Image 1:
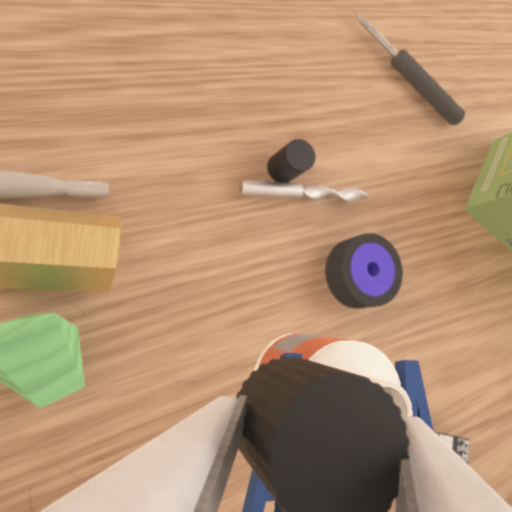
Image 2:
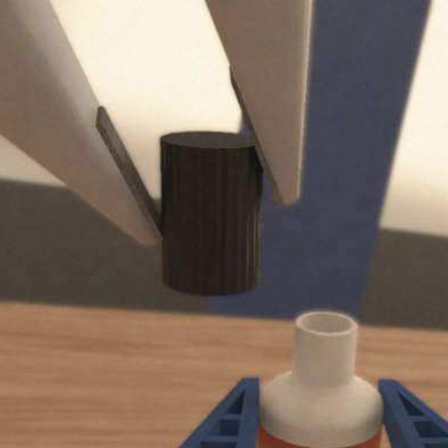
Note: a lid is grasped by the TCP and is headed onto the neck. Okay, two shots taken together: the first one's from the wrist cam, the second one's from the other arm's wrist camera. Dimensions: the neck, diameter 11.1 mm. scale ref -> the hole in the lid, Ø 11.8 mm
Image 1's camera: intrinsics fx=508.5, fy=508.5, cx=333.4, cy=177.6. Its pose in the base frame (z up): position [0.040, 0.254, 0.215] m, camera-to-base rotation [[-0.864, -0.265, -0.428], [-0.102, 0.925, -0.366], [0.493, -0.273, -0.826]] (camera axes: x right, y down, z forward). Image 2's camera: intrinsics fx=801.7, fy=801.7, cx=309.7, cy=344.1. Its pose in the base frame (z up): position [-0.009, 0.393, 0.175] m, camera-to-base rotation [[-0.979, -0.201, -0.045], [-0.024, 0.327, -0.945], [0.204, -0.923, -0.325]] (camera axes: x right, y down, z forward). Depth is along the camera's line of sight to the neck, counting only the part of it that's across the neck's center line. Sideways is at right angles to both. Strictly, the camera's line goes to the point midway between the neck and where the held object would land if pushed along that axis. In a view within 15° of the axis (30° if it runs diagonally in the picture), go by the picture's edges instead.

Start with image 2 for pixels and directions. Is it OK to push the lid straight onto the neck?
Not yet. Move the lid 20.2 mm right and 0.9 mm towards the camera. Then guide it straight on.
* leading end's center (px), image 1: (286, 413)
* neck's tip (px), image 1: (385, 414)
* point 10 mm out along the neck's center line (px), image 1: (412, 425)
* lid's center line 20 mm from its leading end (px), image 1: (331, 444)
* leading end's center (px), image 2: (211, 279)
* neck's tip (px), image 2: (326, 322)
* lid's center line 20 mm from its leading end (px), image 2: (212, 162)
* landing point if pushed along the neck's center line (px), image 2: (211, 316)
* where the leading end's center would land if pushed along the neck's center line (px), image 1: (275, 406)
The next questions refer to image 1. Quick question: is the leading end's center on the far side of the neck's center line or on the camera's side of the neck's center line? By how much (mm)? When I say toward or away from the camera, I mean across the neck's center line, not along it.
camera's side, 19.0 mm
